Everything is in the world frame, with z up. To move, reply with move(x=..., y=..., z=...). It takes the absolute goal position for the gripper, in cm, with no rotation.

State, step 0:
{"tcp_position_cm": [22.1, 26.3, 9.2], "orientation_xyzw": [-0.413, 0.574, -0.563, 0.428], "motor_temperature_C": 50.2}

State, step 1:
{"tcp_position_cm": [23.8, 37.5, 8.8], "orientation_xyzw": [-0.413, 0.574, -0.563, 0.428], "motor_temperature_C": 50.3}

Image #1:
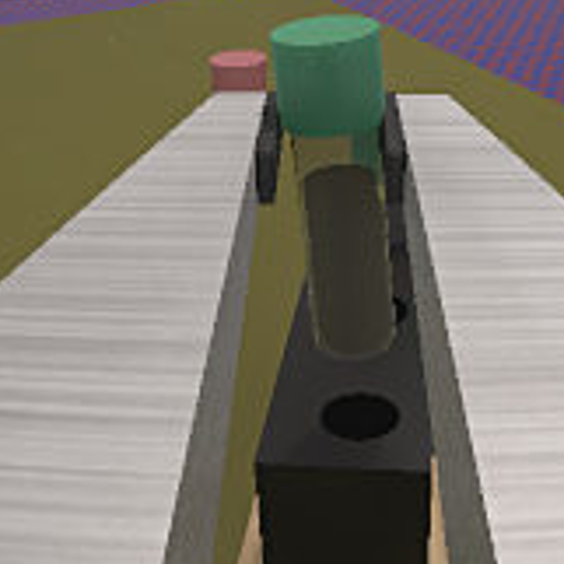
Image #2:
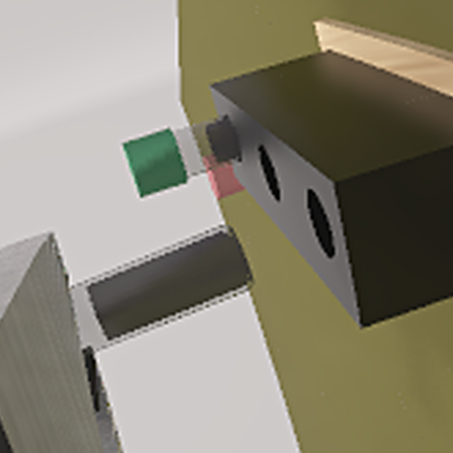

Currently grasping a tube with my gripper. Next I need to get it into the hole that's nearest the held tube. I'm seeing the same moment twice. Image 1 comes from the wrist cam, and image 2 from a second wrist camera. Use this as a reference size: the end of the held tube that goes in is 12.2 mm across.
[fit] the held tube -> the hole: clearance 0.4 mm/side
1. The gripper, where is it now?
[23.8, 37.5, 8.8]
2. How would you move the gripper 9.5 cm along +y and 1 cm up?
move(x=23.8, y=47.0, z=9.8)
